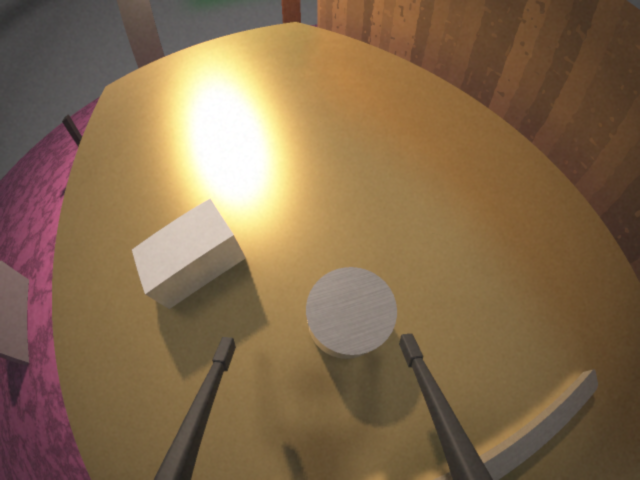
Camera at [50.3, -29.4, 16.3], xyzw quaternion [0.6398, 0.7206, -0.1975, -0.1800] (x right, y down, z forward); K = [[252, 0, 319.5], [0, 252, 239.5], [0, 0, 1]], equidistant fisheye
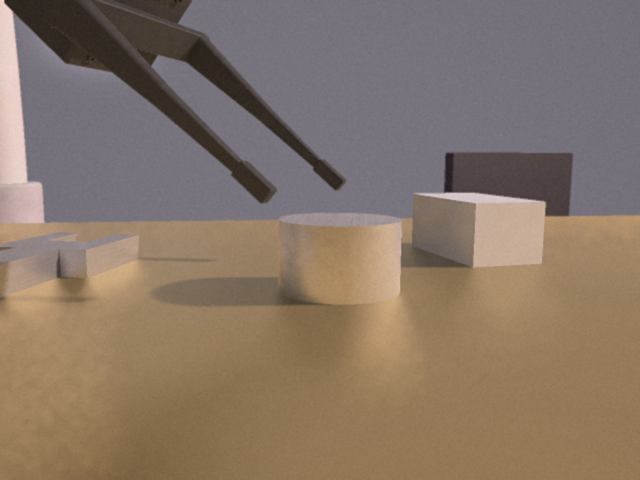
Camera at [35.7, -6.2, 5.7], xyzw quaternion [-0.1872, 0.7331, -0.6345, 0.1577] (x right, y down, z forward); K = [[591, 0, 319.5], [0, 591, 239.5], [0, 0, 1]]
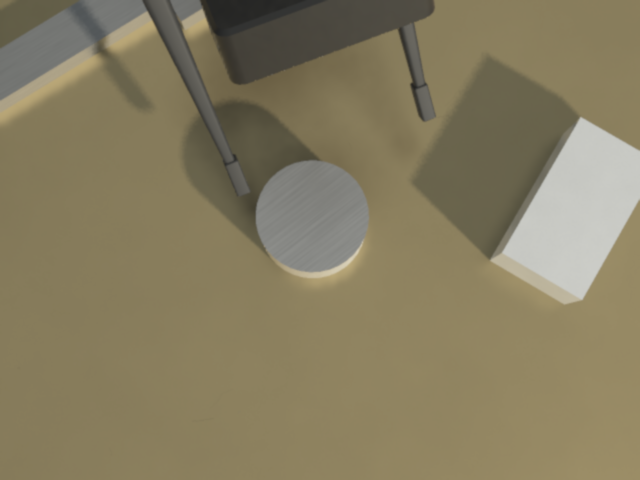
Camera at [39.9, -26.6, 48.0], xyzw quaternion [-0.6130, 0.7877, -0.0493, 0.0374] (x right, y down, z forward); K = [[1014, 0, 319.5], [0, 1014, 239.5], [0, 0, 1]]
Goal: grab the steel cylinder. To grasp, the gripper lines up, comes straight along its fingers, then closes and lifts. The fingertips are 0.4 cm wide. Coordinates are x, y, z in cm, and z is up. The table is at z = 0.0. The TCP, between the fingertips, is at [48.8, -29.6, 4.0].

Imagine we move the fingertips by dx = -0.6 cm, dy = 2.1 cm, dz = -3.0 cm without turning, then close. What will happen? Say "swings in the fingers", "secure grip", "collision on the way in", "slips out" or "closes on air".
slips out

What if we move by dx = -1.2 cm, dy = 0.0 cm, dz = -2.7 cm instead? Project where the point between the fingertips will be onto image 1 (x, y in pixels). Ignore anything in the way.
[319, 330]

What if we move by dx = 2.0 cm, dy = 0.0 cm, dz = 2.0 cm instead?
[311, 387]

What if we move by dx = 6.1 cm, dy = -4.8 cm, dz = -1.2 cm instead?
[214, 435]

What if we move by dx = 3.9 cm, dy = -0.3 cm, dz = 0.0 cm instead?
[301, 422]
